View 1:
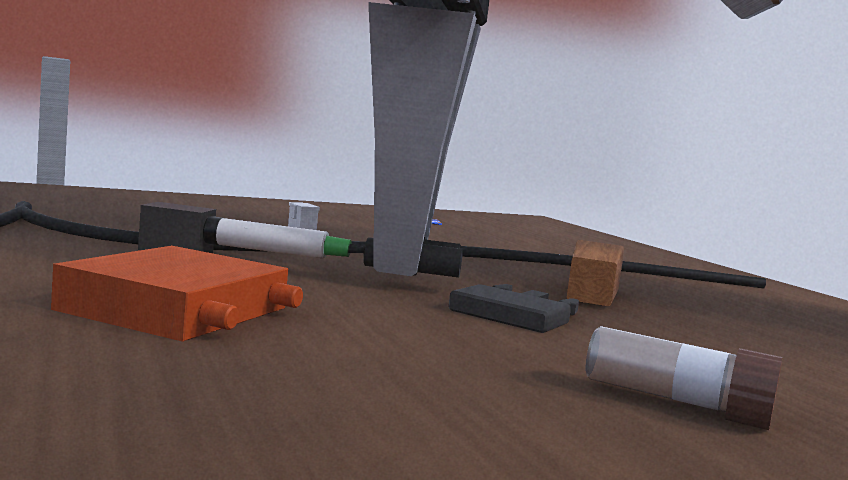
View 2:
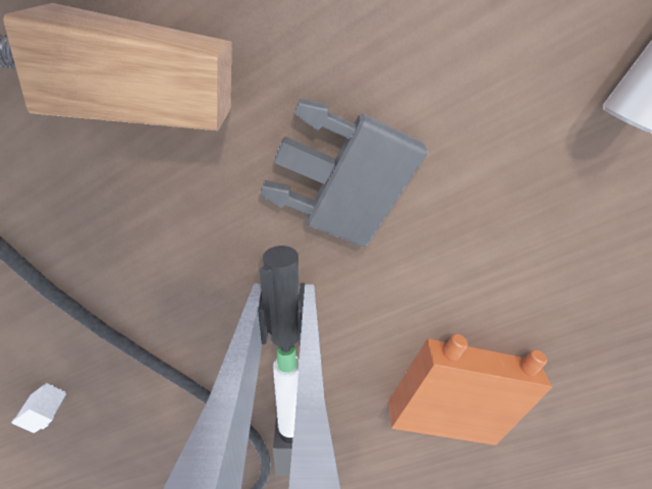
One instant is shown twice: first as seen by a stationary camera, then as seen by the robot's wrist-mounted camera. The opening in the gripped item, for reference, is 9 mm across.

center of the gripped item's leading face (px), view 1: [366, 251]
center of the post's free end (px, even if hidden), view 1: [365, 250]
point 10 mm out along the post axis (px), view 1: [388, 253]
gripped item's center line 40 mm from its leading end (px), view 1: [460, 263]
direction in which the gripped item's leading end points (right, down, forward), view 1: [-0.99, -0.12, 0.11]
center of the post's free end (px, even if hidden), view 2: [285, 337]
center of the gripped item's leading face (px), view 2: [285, 335]
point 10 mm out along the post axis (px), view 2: [284, 319]
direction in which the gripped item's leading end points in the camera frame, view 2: [-0.02, 0.80, 0.59]
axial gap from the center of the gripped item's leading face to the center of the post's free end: 0.6 mm
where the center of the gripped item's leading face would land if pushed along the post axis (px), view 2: [285, 336]
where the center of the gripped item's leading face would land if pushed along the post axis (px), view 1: [365, 251]
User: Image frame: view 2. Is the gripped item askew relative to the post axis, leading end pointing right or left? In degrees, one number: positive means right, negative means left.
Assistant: 0
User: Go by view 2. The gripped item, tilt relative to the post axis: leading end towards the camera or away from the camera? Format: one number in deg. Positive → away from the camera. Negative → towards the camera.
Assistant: 0
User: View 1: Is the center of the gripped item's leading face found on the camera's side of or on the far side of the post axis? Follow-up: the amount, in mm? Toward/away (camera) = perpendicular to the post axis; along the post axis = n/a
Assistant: far side, 0.1 mm
